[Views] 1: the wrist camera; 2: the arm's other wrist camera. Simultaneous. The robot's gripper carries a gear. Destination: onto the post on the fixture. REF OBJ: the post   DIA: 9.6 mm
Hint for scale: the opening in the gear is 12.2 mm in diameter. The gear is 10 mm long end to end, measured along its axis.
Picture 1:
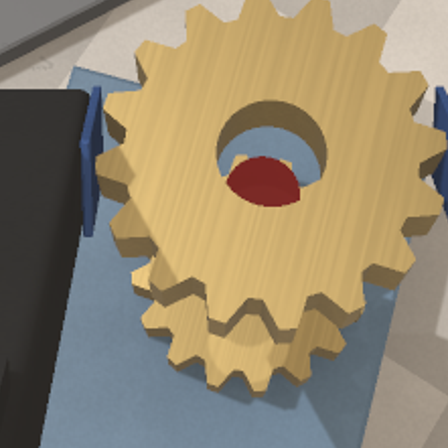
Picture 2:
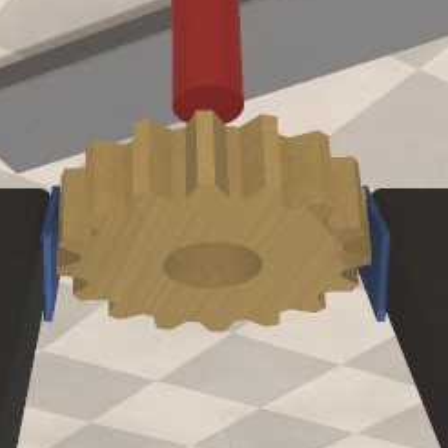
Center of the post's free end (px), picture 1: (262,193)
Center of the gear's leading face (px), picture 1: (268,176)
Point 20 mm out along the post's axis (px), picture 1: (268,150)
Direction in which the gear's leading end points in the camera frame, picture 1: [0.00, 0.34, 0.94]
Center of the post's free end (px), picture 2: (208,106)
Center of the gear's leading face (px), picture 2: (210,197)
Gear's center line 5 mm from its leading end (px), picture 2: (211,232)
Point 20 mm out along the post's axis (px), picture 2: (211,236)
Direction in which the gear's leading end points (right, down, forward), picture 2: [0.00, -0.85, 0.52]
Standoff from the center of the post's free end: 15.4 mm
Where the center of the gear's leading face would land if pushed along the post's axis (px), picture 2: (208,98)
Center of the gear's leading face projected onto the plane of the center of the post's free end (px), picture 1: (263,207)
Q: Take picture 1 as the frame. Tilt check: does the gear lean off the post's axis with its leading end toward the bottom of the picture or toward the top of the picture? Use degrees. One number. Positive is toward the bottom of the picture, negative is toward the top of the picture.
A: 1
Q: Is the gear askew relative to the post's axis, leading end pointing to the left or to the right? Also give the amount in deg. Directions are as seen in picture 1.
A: 0°
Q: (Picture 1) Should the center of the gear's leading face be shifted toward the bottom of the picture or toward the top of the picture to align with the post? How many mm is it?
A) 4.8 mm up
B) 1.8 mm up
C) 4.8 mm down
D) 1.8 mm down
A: B
